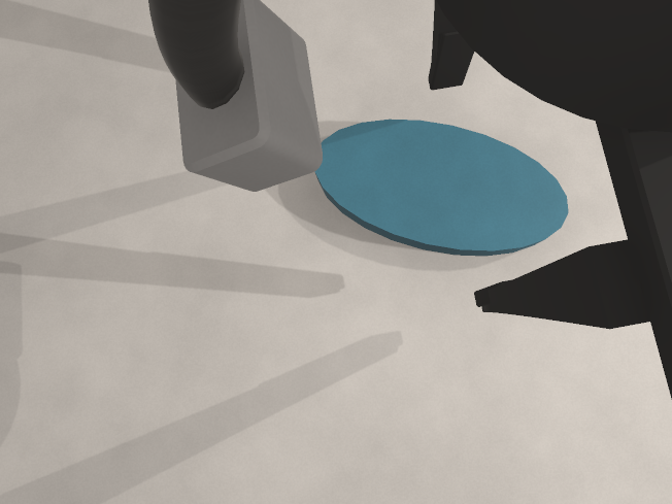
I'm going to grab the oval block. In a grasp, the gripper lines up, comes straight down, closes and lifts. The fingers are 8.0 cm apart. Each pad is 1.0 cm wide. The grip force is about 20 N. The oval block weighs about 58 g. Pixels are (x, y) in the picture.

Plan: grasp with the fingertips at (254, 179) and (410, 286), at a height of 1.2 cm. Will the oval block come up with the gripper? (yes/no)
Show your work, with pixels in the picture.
Way in: clear.
Between the pads: nothing. They close 0.6 cm to the side of it.
Answer: no
